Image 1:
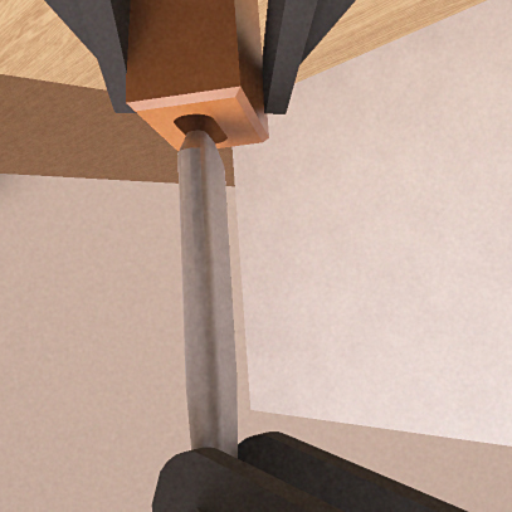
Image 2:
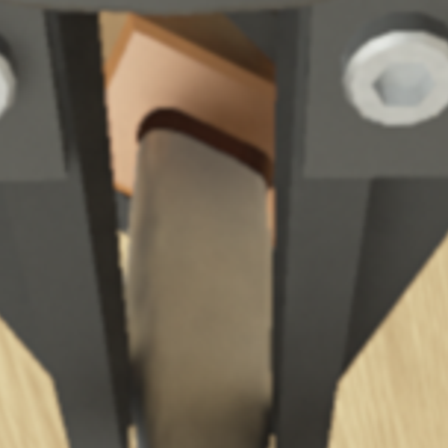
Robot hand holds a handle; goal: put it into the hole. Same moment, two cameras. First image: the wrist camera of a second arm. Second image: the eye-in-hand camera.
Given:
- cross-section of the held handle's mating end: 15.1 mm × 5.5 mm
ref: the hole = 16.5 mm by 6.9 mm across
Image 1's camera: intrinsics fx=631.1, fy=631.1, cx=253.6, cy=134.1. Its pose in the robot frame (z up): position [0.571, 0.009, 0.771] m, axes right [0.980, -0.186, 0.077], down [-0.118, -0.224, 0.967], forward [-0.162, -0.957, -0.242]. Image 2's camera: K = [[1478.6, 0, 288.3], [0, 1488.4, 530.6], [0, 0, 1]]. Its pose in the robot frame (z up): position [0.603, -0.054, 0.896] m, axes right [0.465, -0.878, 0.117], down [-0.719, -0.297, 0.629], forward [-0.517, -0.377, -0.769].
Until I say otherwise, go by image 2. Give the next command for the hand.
It's lined up and straight, so push it straight in.
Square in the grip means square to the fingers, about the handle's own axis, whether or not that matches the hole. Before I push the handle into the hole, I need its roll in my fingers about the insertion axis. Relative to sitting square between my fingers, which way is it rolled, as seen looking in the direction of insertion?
Clockwise
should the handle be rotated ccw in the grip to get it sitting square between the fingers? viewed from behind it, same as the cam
yes
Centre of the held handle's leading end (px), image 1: (201, 138)
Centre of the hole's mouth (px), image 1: (201, 130)
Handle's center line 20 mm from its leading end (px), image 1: (206, 254)
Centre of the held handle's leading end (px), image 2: (202, 160)
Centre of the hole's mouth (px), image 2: (206, 155)
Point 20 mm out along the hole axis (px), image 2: (206, 233)
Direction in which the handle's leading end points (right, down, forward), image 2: [-0.05, -0.59, 0.80]
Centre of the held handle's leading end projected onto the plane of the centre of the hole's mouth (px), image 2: (202, 153)
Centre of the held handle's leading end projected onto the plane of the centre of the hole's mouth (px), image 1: (200, 129)
